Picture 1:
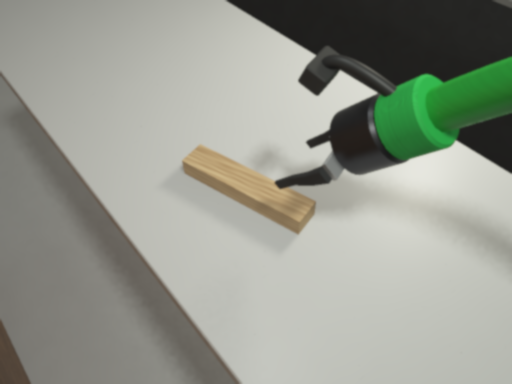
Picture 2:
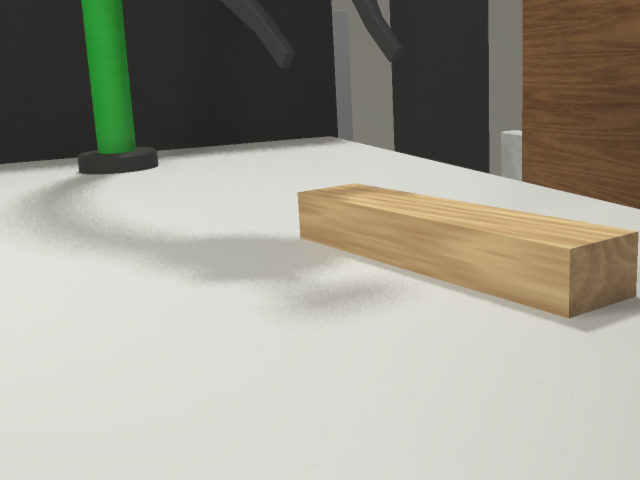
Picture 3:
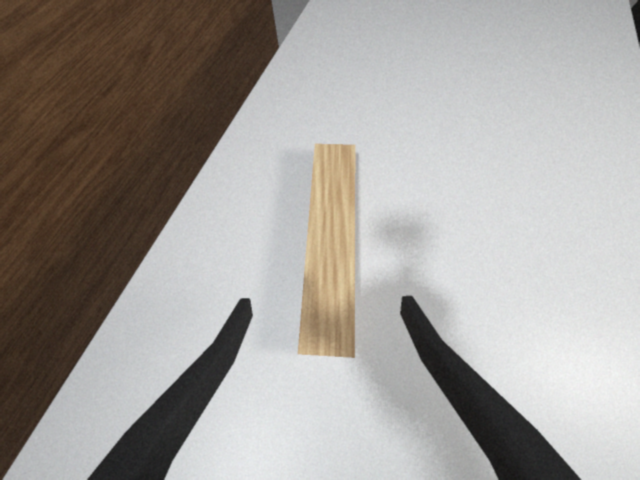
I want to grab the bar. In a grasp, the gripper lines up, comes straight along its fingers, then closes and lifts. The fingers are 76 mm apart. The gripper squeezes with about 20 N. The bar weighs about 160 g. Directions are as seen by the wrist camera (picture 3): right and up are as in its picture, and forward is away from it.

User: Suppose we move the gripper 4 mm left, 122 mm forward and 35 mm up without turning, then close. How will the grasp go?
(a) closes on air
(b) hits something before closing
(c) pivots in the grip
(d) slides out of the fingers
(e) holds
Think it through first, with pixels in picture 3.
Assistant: Open fingertips: [280, 239] and [357, 237]
Their height above the table: 11 mm
Way in: clear.
The fingers overlap it by 32 mm from their tips.
Width at the pads: 44 mm
Once gripped, the pads press on it head-on.
Weight: about 160 g
Center of mass: [331, 237]
The pads can hold that.
Answer: e

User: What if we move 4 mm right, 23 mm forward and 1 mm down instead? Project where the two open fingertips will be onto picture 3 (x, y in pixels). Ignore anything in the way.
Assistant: [268, 298] and [395, 296]

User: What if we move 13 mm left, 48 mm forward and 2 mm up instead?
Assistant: [251, 286] and [360, 284]

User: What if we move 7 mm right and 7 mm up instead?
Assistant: [266, 293] and [415, 290]

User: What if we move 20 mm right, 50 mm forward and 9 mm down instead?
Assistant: [298, 300] and [406, 299]

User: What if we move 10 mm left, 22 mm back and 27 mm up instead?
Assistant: [213, 258] and [393, 255]

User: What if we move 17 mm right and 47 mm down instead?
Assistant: [284, 399] and [433, 397]

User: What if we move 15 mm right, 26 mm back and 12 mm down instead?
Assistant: [271, 353] and [459, 351]

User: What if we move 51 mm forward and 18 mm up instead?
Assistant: [271, 263] and [377, 261]
